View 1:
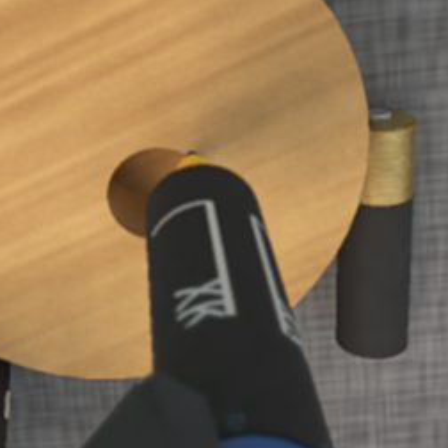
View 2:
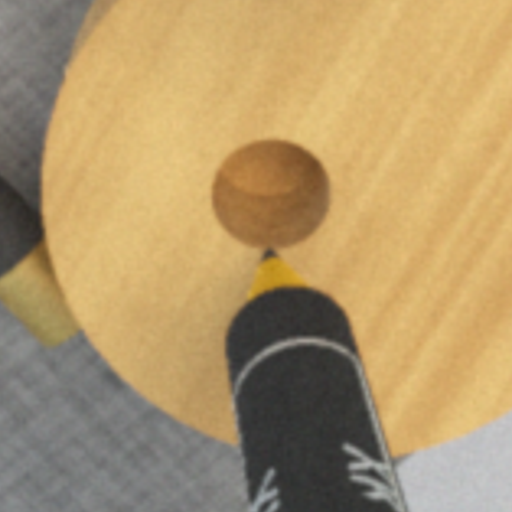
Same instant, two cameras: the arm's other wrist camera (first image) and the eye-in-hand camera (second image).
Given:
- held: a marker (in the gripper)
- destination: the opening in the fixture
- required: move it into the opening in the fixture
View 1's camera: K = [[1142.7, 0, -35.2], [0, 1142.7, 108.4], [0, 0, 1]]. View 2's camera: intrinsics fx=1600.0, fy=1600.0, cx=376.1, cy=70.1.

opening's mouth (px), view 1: (157, 194)
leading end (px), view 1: (191, 155)
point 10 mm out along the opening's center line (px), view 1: (162, 217)
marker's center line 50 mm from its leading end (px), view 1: (212, 275)
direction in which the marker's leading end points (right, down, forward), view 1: [0.13, -0.29, 0.95]
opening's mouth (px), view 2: (271, 195)
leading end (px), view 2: (269, 253)
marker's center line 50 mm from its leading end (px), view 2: (307, 423)
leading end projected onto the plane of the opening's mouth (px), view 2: (269, 253)
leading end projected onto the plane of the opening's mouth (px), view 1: (191, 155)

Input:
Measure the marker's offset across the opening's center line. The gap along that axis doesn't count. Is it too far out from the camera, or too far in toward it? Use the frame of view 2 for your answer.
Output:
Too far out from the camera, 9.6 mm.

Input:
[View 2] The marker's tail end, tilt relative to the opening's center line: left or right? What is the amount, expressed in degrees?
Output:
right, 4°

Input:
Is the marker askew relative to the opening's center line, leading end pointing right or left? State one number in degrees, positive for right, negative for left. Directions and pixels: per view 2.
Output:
-4

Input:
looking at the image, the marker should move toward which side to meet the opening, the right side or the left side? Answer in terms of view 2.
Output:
the right side

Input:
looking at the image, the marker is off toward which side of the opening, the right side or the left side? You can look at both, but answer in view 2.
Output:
the left side

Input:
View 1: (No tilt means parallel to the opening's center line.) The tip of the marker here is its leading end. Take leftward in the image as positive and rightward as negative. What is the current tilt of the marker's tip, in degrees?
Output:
-3°

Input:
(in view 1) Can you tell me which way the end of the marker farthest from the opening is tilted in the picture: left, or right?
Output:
Left

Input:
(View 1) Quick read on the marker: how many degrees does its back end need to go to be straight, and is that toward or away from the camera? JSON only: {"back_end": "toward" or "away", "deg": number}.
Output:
{"back_end": "away", "deg": 3}

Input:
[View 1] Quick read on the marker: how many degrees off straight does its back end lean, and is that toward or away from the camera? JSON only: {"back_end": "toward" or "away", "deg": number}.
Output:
{"back_end": "toward", "deg": 3}
